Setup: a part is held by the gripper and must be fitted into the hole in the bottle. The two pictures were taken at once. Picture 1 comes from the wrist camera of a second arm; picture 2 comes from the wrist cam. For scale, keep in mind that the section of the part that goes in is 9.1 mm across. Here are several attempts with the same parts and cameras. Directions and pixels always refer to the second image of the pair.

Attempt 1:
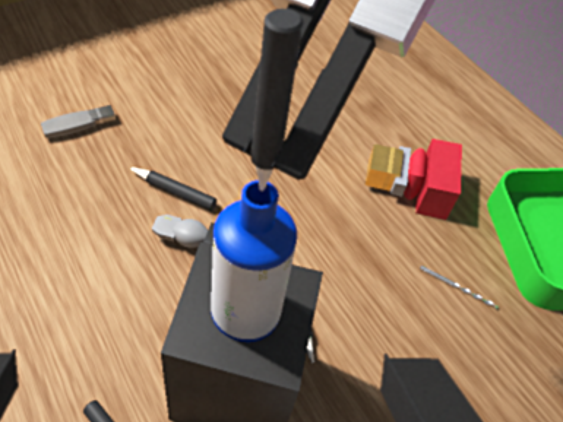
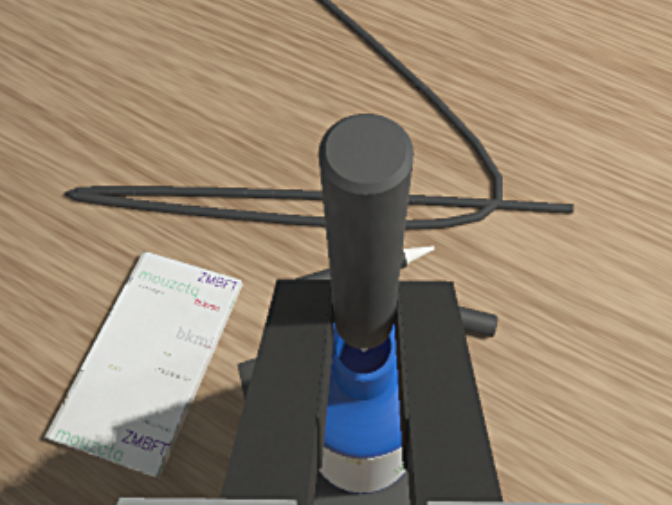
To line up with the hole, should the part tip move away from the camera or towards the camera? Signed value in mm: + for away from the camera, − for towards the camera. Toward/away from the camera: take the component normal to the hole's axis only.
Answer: 1
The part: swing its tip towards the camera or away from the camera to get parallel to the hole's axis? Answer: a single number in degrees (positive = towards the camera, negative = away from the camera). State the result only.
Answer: 0
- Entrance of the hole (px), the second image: [363, 345]

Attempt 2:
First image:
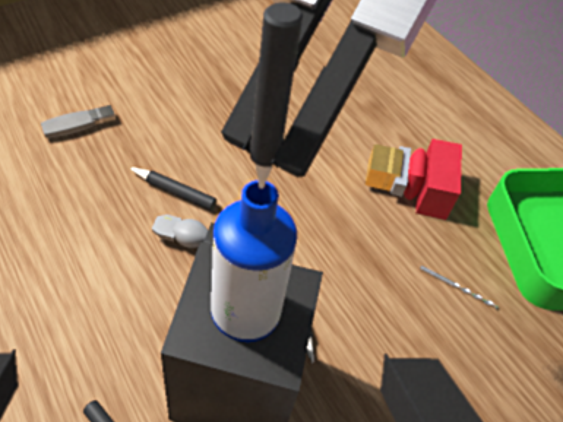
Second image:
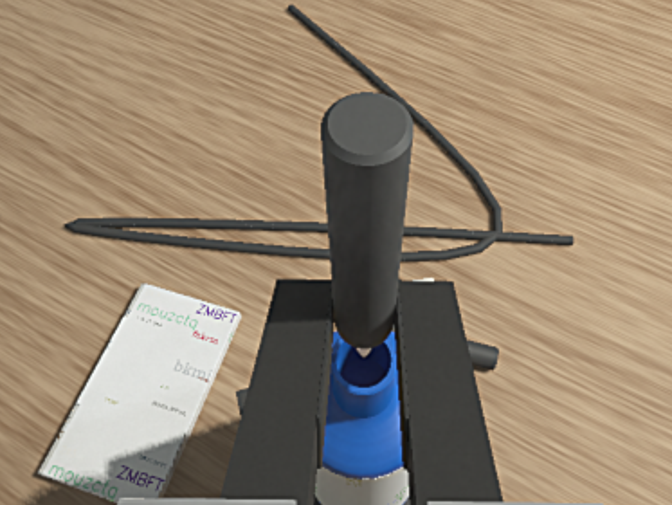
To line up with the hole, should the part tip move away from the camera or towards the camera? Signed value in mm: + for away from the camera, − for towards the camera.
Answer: 0
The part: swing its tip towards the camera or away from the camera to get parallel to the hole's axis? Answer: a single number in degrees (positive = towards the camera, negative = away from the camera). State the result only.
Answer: 0
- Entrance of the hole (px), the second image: [363, 359]
